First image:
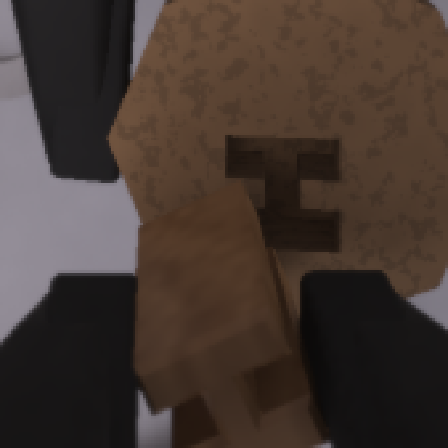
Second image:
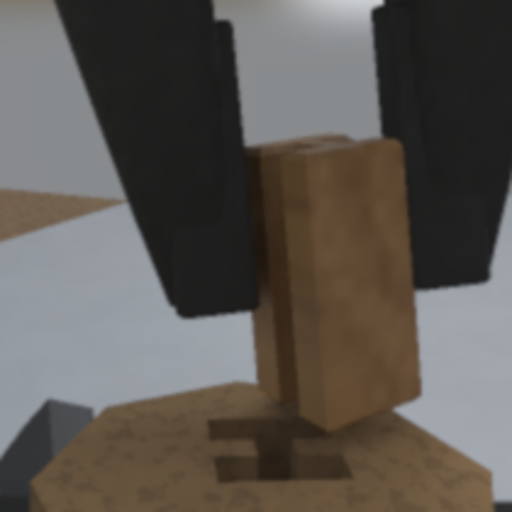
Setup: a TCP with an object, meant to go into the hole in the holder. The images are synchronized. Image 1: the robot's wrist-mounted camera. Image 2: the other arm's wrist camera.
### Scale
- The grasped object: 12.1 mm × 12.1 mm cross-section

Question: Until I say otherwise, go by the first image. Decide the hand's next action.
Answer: Tilt the object's back end 6° left, pivoting on its tip. Twist it 25° clockwise, as seen from its back end. Move the object 7 mm right and 6 mm towards the camera. Then slide it straight in.
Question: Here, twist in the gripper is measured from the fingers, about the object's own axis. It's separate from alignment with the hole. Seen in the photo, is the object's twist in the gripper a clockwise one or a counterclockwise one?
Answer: It's a counterclockwise twist.
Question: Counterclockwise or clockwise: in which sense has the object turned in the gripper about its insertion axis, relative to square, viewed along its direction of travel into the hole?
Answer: Counterclockwise
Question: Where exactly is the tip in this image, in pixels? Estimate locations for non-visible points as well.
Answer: (213, 250)
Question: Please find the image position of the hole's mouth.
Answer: (282, 194)
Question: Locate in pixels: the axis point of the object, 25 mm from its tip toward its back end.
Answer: (230, 395)
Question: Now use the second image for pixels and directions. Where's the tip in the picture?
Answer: (338, 398)
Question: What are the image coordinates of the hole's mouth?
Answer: (275, 447)
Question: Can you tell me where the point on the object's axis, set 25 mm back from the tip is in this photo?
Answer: (320, 161)
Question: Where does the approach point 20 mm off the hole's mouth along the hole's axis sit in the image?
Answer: (279, 244)
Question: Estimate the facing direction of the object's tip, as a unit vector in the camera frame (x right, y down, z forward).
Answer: [0.09, 0.99, 0.07]
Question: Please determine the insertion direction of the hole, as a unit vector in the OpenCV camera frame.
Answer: [-0.01, 1.00, 0.08]
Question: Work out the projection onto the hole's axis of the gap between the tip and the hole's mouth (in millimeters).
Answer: 2 mm
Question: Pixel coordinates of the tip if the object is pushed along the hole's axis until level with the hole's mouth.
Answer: (337, 419)
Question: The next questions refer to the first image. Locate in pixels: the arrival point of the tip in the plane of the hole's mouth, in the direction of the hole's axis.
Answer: (214, 241)
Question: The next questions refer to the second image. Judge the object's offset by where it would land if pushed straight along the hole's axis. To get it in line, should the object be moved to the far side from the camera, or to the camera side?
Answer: To the camera side, 7 mm.
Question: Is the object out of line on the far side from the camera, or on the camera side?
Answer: On the far side from the camera, 7 mm.
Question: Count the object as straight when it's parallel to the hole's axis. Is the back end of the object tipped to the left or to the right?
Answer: left
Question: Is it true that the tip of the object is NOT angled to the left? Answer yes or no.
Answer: yes
